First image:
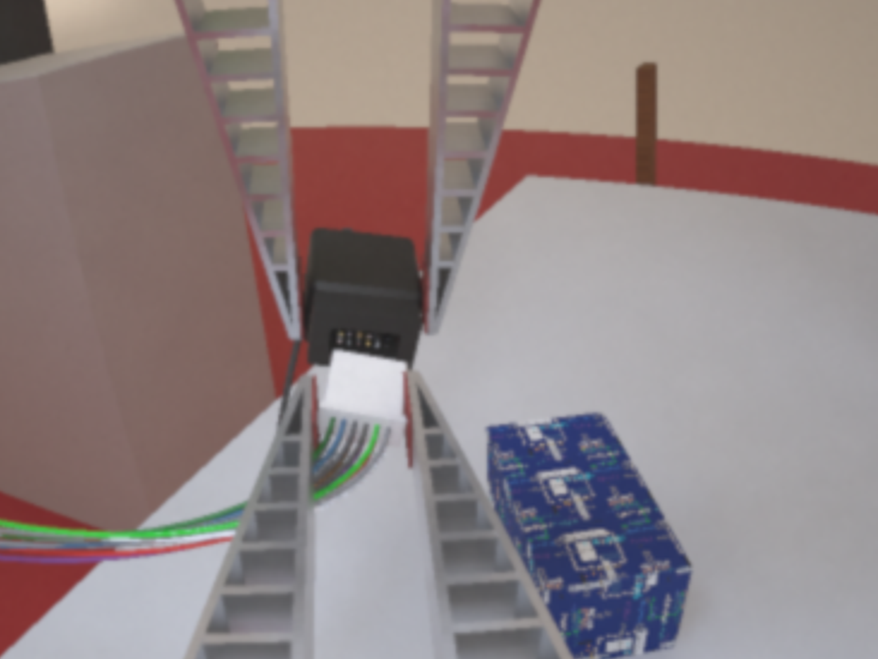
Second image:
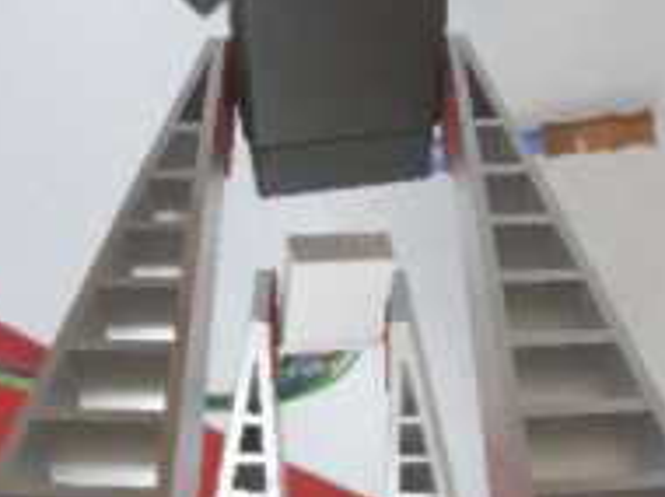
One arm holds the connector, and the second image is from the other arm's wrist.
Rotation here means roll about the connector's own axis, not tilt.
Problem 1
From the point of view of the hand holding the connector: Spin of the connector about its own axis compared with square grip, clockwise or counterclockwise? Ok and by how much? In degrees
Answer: clockwise, 11 degrees
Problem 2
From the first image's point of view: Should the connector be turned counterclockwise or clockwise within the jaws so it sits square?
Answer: counterclockwise
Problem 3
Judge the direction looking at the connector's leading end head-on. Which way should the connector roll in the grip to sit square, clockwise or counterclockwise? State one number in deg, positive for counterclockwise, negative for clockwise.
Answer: -11
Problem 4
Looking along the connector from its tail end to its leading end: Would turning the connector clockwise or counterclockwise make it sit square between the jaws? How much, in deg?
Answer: counterclockwise, 11 degrees
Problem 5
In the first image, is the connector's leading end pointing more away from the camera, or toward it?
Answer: away
